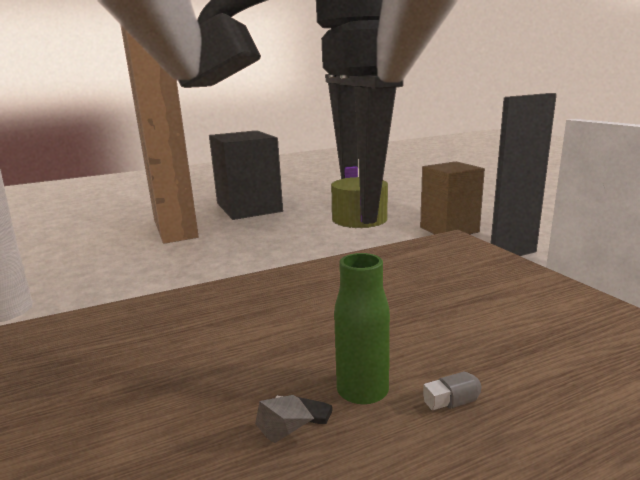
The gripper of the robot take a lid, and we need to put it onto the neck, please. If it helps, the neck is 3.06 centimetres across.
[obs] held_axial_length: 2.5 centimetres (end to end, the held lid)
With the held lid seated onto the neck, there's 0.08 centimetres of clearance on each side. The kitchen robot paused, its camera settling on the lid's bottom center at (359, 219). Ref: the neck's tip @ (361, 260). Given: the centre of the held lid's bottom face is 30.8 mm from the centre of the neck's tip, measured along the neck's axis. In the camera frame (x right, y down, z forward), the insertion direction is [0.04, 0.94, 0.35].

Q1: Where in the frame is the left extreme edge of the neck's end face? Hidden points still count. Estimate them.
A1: (340, 260)
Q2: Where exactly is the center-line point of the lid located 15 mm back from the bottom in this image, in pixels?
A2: (359, 197)
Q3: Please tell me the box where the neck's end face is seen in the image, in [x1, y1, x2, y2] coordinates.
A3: [340, 252, 381, 269]
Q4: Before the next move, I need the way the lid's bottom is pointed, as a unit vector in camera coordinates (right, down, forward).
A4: [0.03, 0.94, 0.35]
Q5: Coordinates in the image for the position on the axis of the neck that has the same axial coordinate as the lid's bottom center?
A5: (360, 219)
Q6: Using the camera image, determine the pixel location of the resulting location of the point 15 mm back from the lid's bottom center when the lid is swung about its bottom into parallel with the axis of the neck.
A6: (359, 197)
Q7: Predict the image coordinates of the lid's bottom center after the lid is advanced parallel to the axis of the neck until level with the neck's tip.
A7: (360, 260)
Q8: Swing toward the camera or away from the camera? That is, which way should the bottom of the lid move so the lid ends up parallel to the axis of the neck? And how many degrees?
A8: 0°
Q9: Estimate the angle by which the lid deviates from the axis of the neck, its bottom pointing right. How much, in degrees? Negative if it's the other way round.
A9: -1
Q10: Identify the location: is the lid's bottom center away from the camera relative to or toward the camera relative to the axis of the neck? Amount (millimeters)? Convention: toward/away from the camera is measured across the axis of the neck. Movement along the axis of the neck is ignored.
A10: 0.2 mm toward
